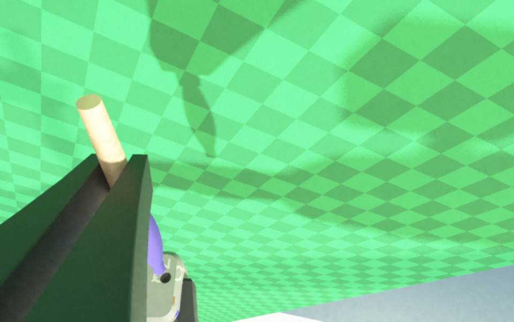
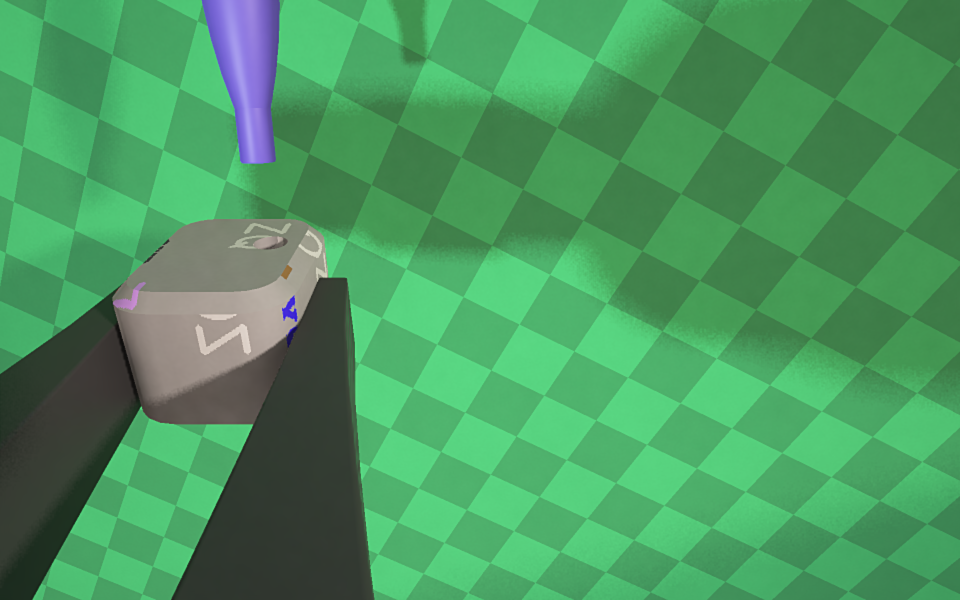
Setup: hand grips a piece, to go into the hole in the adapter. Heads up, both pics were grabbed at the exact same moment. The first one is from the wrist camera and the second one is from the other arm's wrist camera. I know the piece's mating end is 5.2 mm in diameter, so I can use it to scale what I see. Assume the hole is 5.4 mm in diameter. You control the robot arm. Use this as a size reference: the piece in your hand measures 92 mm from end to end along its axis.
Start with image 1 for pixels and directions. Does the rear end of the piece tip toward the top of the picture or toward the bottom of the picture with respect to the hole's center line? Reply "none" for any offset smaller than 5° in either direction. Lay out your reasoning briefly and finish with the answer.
Tip at (159, 269)
50 mm back along its center line: (130, 202)
If it were straight, that would be at (127, 228)
The difference has a component of 27.3 px toward the top of the picture
At about 2.92 px/mm, that's 27.3 / 2.92 = 9.3 mm
Its rear end leans asin(9.3 / 50) = 11° that way, so its tip points toward the bottom of the picture
So: Up
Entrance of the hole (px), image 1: (165, 277)
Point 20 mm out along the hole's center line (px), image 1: (156, 265)
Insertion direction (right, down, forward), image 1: [-0.02, 0.52, 0.86]
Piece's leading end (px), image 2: (258, 162)
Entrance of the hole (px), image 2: (270, 242)
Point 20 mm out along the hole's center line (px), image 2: (251, 116)
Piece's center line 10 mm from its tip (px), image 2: (251, 92)
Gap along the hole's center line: 13.1 mm
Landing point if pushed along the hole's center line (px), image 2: (270, 242)
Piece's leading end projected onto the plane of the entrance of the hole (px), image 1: (165, 277)

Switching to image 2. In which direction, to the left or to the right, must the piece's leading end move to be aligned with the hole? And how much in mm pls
0.0 mm
